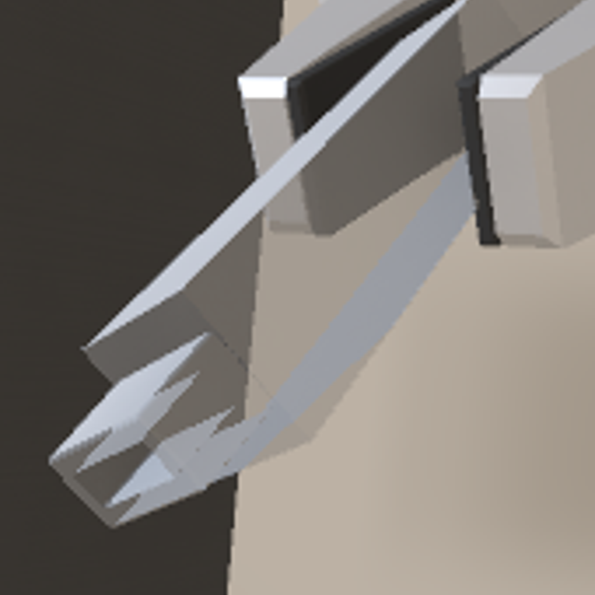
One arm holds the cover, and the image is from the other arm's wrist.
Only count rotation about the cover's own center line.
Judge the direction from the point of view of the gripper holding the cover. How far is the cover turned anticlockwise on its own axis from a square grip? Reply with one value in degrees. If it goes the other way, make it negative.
-26
